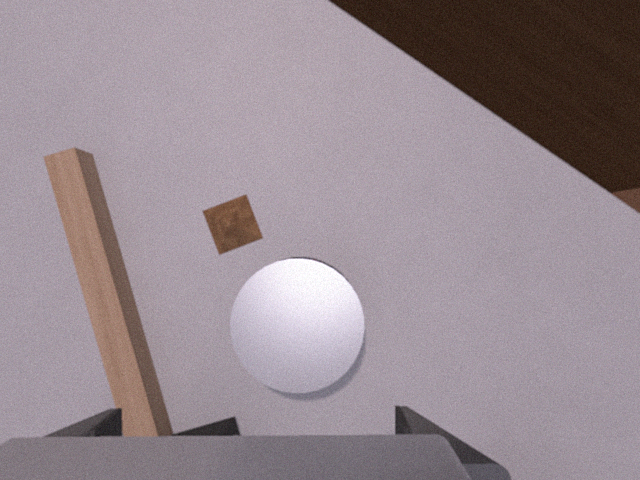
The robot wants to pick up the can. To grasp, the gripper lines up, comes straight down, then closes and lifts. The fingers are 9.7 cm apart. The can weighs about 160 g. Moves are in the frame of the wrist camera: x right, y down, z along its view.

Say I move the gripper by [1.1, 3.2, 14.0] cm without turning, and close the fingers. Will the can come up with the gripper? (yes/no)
no

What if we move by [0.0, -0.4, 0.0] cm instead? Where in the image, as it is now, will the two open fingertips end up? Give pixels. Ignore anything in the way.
[122, 417] and [394, 415]
